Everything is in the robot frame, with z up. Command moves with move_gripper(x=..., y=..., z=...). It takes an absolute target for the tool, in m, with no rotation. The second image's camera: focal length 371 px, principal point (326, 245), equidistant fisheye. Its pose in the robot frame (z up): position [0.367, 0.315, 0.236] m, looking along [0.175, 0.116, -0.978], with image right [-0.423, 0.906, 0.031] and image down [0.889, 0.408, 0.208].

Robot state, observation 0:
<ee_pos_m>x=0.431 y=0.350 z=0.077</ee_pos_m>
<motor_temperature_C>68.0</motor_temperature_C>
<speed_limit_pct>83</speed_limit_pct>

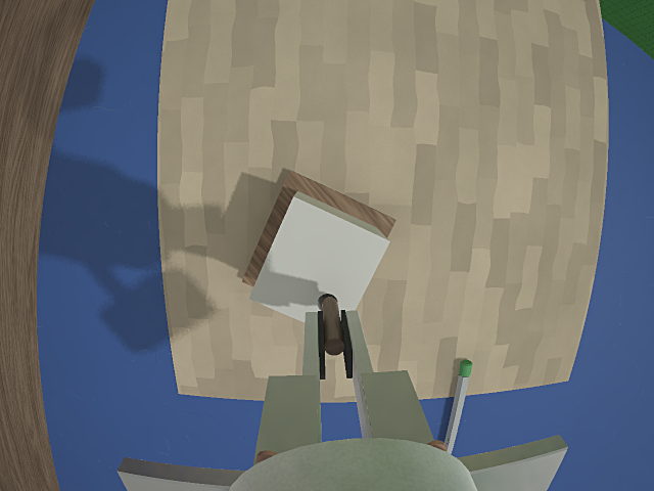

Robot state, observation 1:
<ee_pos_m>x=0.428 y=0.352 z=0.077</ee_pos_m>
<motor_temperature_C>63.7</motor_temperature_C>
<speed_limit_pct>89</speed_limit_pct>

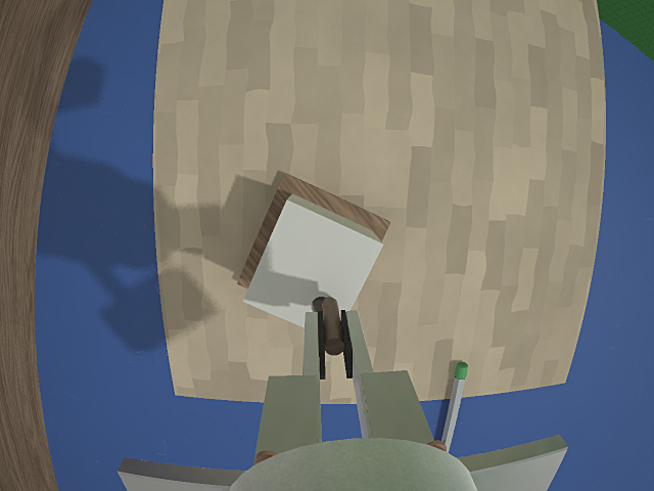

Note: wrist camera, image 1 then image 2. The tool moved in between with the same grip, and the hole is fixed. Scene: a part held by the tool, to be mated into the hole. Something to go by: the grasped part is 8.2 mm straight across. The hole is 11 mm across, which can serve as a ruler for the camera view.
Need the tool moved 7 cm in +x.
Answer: move_gripper(x=0.498, y=0.352, z=0.077)
